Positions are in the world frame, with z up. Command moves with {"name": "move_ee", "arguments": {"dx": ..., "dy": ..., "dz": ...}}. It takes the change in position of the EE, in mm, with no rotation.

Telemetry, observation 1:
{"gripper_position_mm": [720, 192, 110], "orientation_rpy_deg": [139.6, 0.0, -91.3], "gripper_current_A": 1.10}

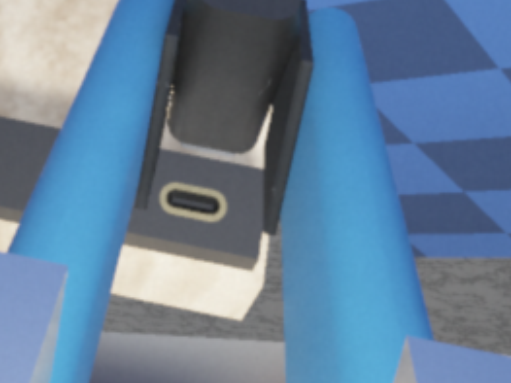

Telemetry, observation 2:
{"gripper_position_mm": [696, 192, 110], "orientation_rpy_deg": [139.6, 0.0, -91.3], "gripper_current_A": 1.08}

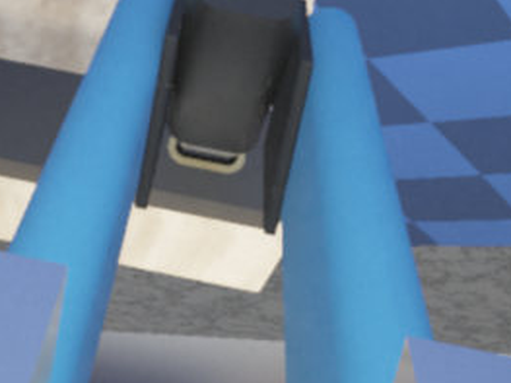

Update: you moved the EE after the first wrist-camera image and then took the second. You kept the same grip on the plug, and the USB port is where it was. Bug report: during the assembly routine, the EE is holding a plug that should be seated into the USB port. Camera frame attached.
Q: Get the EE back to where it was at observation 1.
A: {"name": "move_ee", "arguments": {"dx": 24, "dy": 0, "dz": 0}}

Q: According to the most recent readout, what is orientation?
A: [139.6, 0.0, -91.3]
